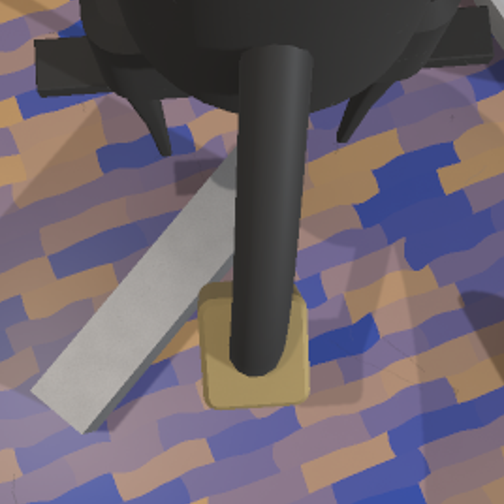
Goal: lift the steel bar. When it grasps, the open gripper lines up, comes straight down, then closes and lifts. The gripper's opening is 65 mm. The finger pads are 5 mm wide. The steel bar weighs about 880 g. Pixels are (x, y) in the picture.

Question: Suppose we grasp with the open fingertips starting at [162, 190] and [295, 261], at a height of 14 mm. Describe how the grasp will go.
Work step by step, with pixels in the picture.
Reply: Way in: clear.
The fingers overlap it by 18 mm from their tips.
Width at the pads: 28 mm
Once gripped, the pads press on it about 10° from head-on.
Weight: about 880 g
Center of mass: [165, 290], 38 mm horizontally from the middle of where it's gripped
That's more twist than the pads can resist.
Answer: It swings in the fingers, since they grip too far from its center of mass.
